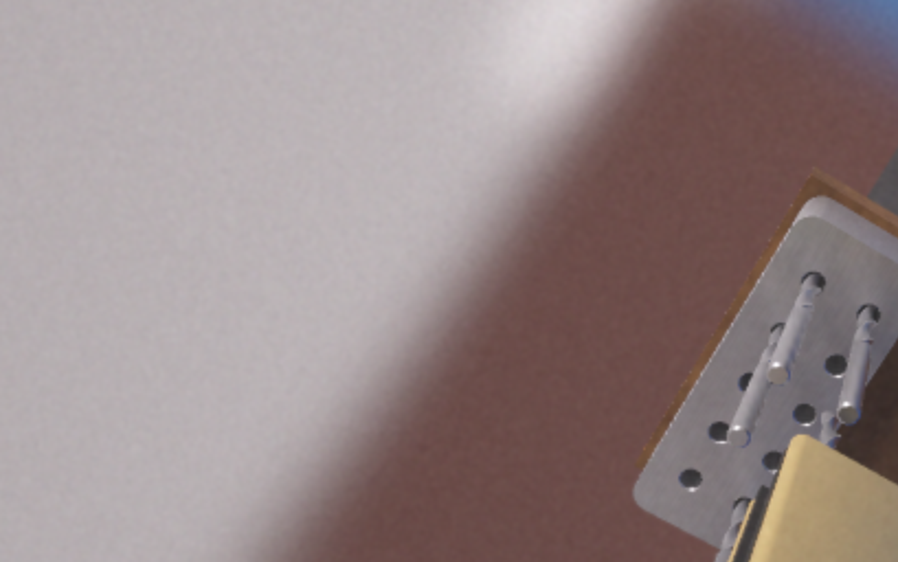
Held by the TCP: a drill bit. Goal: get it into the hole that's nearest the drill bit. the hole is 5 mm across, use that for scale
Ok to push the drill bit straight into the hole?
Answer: Not yet. Tilt the drill bit's back end 4 degrees to the left and 4 degrees further from the camera, pivoting on its leading end. Shift the drill bit 1.6 mm to the left and 1.6 mm nearer to the camera. Then slide it straight in.

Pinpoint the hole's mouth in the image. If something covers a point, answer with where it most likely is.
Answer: (836, 365)

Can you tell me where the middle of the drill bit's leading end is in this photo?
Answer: (831, 416)

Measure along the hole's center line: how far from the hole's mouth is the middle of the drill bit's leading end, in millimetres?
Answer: 21.5 mm

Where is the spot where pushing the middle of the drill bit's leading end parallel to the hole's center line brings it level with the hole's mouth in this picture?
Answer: (841, 374)

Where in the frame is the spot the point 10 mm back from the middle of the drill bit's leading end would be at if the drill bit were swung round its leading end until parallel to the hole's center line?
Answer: (826, 438)

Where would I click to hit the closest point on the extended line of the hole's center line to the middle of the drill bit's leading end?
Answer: (825, 407)
